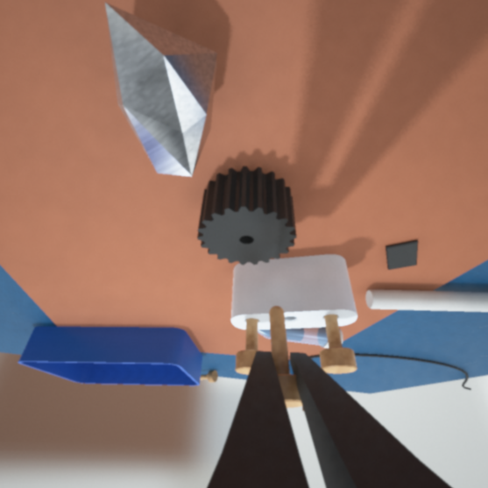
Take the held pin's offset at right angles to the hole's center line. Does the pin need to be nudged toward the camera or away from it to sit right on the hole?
Away from it

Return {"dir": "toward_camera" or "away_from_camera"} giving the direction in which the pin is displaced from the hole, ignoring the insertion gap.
{"dir": "toward_camera"}

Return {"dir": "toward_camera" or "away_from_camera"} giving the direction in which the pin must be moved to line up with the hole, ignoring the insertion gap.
{"dir": "away_from_camera"}

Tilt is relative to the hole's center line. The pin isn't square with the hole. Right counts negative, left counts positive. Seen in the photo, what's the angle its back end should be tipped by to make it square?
2°

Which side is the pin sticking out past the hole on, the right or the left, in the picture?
left
